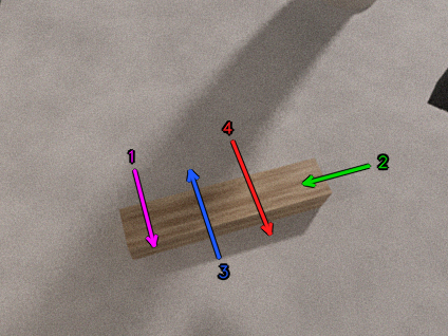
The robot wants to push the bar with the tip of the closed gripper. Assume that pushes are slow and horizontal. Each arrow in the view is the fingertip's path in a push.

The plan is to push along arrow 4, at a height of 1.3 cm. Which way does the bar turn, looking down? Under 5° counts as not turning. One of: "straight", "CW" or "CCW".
CW

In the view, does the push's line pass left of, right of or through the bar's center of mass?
Right of it

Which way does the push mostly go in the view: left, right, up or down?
down

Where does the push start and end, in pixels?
From (232, 141) to (269, 233)
